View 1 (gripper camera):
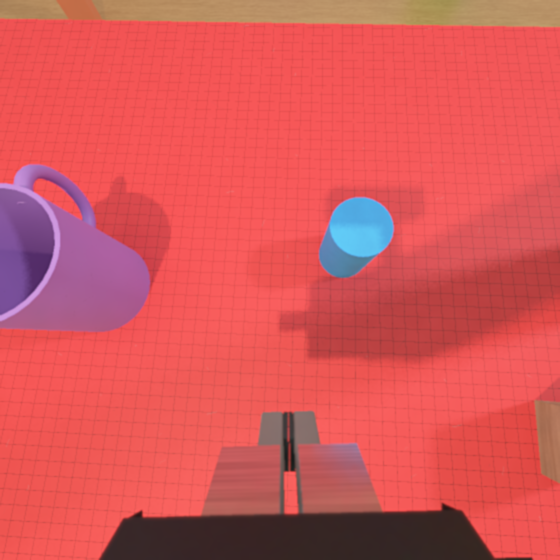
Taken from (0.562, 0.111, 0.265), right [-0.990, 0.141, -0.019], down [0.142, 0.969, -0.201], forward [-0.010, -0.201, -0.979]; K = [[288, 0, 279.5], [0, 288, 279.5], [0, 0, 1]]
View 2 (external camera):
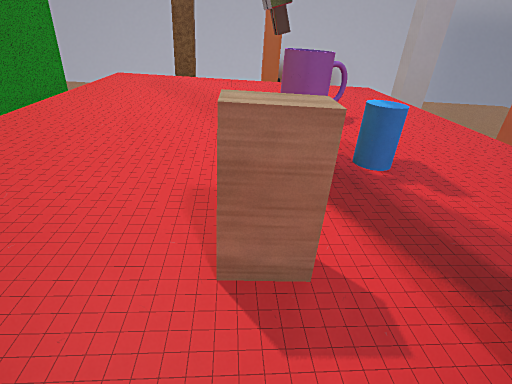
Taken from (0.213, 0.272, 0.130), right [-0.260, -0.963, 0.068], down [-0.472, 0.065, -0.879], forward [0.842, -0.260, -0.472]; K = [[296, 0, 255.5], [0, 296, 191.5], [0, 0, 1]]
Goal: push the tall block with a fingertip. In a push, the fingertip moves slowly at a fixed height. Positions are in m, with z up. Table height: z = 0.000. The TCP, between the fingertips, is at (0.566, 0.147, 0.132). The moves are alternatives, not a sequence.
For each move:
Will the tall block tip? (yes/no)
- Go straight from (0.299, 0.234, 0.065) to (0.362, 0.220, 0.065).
yes
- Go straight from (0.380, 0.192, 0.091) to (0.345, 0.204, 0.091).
yes
